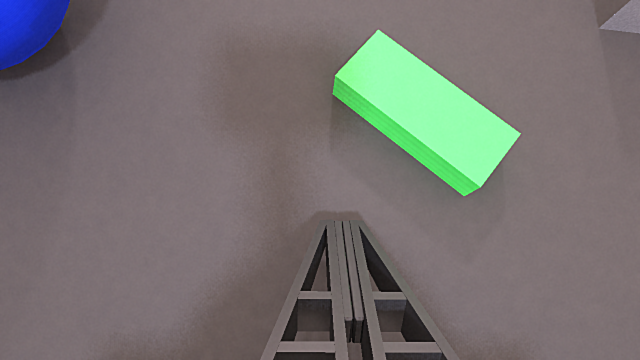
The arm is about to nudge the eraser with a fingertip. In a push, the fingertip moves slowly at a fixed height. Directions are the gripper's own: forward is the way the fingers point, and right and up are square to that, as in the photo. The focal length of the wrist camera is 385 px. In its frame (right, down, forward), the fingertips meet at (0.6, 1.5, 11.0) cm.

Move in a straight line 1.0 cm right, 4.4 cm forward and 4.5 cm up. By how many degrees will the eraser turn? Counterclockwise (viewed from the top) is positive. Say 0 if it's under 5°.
-38

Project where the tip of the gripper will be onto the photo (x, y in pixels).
(370, 40)

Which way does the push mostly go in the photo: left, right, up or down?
up

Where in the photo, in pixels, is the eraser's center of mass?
(421, 112)
